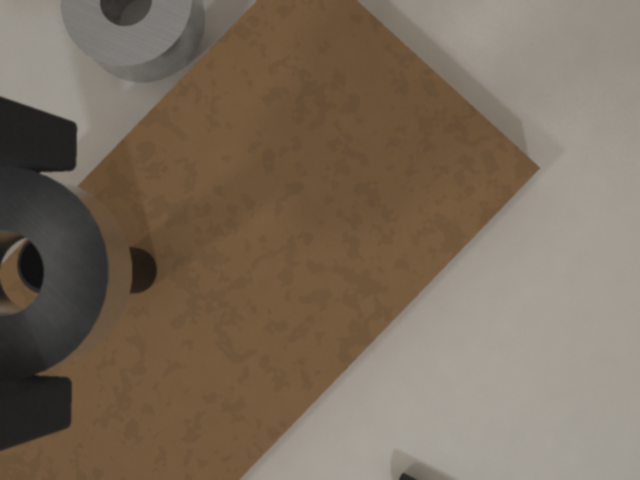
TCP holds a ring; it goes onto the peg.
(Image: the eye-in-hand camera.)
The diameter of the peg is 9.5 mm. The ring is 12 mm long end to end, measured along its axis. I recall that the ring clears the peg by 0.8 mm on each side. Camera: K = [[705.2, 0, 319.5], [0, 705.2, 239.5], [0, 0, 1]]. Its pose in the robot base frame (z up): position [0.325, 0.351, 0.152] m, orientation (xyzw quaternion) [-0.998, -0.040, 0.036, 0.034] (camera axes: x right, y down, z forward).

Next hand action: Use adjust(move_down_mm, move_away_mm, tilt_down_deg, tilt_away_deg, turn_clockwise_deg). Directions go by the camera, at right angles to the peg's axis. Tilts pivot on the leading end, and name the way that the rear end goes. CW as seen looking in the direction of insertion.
adjust(-1.5, -0.3, -1, 4, 0)

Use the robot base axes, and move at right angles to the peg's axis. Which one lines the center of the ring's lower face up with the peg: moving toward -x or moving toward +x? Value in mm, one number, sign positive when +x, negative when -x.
0

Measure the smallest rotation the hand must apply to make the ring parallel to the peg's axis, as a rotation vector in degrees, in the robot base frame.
[-1, -4, 0]

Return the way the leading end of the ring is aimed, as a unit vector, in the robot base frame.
[-0.08, 0.02, -1.00]

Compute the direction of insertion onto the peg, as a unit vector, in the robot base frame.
[0.00, 0.00, -1.00]
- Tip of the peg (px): x=44, y=263
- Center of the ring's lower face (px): x=37, y=273
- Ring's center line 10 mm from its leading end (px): x=8, y=273
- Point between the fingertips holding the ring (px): x=22, y=273
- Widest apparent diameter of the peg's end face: 52 px
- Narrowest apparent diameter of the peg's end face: 50 px
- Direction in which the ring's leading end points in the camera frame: [-0.01, 0.05, 1.00]
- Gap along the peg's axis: 1 mm
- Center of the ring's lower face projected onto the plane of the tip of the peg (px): x=41, y=273
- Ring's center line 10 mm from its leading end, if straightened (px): x=2, y=271
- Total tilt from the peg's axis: 4°
